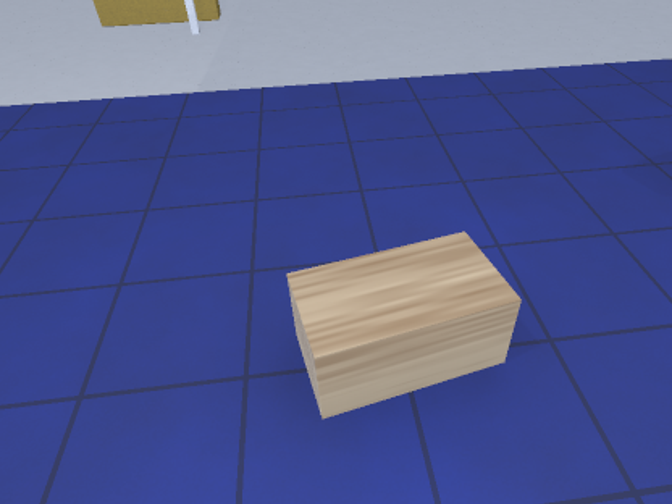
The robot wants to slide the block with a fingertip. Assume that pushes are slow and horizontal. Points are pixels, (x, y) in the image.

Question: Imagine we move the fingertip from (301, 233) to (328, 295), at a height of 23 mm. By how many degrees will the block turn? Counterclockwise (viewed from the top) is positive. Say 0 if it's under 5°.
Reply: 22
